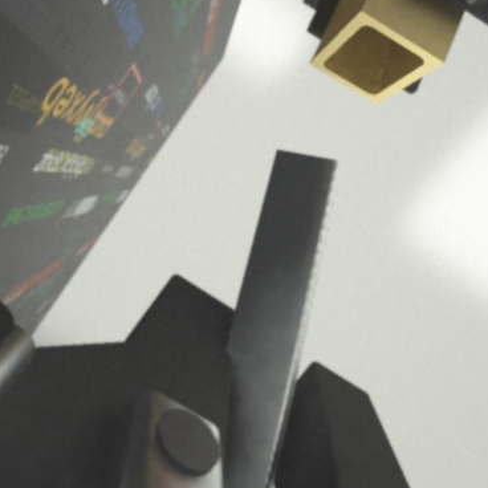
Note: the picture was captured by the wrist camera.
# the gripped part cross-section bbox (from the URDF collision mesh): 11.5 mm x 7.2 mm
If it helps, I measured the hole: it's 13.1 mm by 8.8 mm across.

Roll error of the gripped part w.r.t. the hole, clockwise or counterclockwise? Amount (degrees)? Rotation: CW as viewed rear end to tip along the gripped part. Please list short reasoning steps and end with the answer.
Across its tip, its midline runs from [279, 168] to [337, 179]
Matched to the hole, that would run from [281, 163] to [334, 182]
So it's rolled about 25° counterclockwise
Answer: counterclockwise, 25 degrees
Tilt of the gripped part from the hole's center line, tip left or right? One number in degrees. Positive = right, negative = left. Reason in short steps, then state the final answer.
Tip at [308, 173]
30 mm back along its center line: [246, 435]
If it were straight, that would be at [199, 414]
The difference has a component of 51.4 px right
At about 9.53 px/mm, that's 51.4 / 9.53 = 5.4 mm
Its rear end leans asin(5.4 / 30) = 10° that way, so its tip points left
Answer: -10
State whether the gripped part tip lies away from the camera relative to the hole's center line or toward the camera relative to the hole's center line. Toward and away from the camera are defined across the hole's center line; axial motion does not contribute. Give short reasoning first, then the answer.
Tip at [308, 173], hole at [370, 63]
Gap along the axis ≈ 16.2 mm
Pushed straight in, it lands at [356, 66]
Its miss has a component of 8.1 px away from the camera
Scale that way ≈ 4.21 px/mm
Offset = 8.1 / 4.21 = 1.9 mm
Answer: away
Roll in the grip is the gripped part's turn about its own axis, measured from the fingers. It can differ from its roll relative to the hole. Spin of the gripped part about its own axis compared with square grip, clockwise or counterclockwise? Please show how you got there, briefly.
Across its tip, its midline runs from [279, 168] to [337, 179]
Square in the fingers, that would run from [281, 163] to [334, 183]
So it's rolled about 26° counterclockwise
Answer: counterclockwise
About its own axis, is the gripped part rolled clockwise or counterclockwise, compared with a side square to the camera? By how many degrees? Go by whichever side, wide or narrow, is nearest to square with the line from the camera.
counterclockwise, 6 degrees
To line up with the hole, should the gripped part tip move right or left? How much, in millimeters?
right, 1.4 mm
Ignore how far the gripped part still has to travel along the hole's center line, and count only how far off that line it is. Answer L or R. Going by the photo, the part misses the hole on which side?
L
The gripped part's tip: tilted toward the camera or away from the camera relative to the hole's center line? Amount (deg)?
away, 3 degrees
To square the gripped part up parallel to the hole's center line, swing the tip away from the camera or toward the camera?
toward
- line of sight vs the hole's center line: 58 degrees
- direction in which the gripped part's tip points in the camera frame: [0.25, -0.91, 0.32]
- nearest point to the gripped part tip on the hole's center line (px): [321, 173]
